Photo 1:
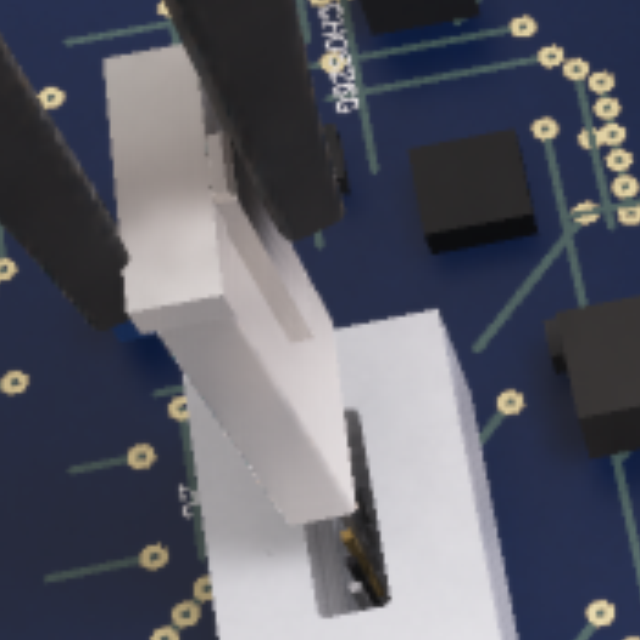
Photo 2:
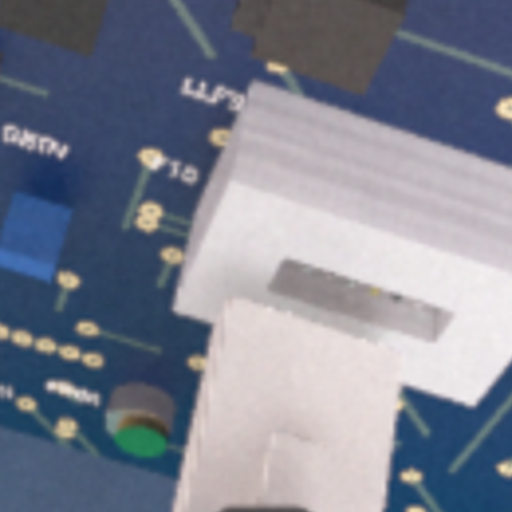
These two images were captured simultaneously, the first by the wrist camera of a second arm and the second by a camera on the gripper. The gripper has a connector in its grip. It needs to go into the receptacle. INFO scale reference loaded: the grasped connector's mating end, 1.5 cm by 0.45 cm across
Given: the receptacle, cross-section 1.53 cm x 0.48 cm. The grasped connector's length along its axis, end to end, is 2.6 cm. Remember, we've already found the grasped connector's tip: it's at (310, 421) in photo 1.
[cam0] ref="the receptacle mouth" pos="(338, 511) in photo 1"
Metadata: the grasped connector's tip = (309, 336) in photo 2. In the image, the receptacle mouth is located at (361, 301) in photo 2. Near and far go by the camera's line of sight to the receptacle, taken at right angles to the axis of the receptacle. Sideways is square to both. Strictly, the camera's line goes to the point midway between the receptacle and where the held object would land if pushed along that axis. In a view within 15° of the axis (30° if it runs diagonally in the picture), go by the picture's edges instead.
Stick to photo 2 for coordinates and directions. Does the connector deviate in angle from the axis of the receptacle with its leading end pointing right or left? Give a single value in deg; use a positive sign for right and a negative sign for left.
0.5

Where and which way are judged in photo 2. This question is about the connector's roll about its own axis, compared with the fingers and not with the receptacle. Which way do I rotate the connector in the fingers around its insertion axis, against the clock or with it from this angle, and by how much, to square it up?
Against the clock, 18.9°

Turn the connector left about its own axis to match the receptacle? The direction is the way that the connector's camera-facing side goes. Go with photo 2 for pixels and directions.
Yes

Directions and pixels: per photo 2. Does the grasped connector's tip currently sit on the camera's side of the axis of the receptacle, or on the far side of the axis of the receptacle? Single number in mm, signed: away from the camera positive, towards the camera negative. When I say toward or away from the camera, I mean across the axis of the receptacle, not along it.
-1.1

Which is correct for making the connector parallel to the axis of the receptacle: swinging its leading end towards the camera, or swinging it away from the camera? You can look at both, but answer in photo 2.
Away
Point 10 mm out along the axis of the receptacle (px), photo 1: (296, 435)
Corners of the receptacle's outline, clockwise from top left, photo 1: (287, 421), (358, 407), (391, 604), (318, 620)
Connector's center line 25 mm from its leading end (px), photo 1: (167, 183)
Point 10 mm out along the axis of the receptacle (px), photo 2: (347, 398)
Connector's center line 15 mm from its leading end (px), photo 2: (281, 495)
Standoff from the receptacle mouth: 5.2 mm
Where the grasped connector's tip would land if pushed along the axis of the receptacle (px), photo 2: (317, 286)
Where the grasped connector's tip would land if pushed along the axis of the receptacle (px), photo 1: (332, 461)
